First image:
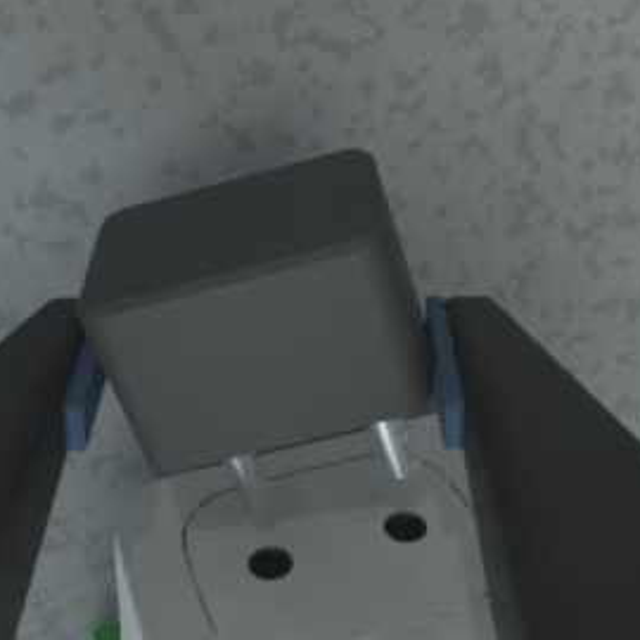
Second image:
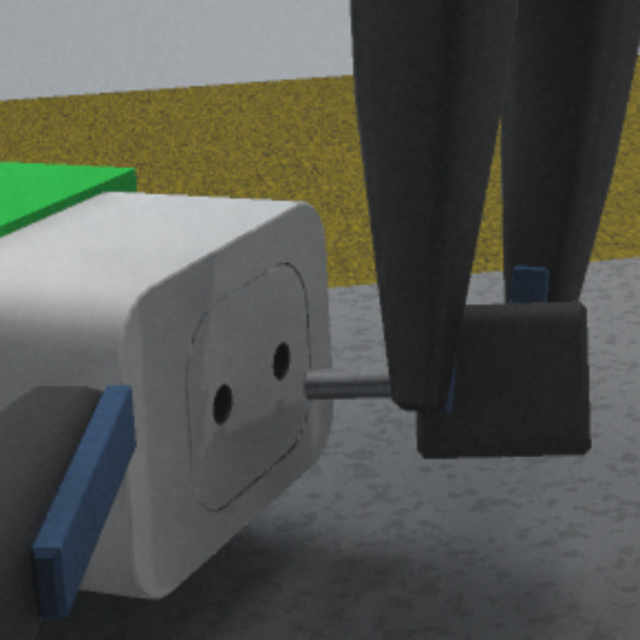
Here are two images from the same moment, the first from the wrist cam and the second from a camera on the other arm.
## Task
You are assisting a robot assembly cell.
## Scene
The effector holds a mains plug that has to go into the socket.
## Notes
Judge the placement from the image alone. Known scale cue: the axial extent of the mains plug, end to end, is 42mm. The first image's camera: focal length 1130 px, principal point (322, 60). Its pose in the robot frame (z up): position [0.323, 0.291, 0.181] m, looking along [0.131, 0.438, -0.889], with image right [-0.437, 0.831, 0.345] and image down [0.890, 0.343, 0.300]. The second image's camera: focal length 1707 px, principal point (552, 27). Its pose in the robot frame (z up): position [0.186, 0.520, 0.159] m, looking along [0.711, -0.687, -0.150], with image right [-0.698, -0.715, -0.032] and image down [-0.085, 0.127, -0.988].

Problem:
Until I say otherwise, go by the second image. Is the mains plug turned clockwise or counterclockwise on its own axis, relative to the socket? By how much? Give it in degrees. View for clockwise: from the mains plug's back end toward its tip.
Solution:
20° clockwise

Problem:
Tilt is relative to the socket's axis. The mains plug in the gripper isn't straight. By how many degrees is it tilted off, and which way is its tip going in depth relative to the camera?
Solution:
16°, tip toward the camera

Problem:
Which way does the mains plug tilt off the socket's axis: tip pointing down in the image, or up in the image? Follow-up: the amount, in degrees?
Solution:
6° down

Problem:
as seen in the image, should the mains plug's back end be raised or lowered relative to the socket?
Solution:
it should be lowered.

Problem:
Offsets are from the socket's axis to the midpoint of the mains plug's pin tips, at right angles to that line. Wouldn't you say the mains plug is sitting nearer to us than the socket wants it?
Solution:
No
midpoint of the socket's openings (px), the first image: (339, 544)
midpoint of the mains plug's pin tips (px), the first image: (329, 485)
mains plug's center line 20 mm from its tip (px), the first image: (284, 367)
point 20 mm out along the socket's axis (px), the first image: (340, 415)
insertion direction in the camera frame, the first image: [0.00, 0.95, 0.32]
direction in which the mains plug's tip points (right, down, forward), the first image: [0.28, 0.87, 0.40]
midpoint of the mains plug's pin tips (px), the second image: (315, 384)
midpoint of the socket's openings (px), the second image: (253, 382)
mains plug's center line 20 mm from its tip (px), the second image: (446, 380)
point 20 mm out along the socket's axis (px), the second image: (373, 393)
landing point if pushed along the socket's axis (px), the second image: (257, 378)
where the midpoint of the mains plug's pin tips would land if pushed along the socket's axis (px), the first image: (329, 547)

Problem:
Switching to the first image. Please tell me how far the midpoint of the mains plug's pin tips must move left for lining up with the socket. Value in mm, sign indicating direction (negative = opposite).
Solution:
-1.3

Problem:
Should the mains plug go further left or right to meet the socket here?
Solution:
right
